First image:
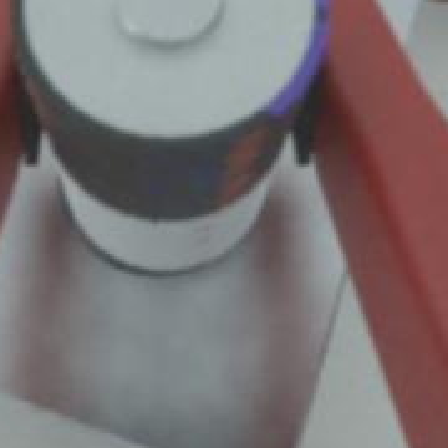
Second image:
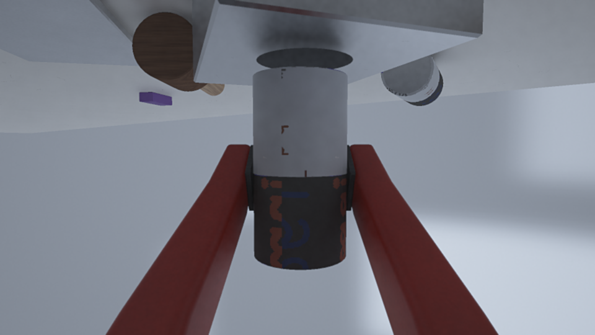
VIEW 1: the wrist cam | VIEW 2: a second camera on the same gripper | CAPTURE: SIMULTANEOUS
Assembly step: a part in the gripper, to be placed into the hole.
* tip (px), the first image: [165, 168]
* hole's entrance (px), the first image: [156, 176]
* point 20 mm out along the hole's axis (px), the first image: [155, 128]
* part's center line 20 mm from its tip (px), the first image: [166, 118]
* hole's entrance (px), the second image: [304, 61]
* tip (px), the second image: [300, 76]
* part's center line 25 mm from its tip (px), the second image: [300, 166]
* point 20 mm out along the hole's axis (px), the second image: [304, 134]
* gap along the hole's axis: 4.1 mm
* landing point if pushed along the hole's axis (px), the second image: [300, 61]
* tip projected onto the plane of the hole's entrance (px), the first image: [165, 177]

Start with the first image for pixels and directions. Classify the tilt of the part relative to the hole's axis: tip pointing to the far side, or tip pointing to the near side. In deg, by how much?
0 degrees

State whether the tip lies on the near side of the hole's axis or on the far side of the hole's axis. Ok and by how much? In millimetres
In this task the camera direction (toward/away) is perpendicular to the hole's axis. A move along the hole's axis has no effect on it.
near side, 0.1 mm
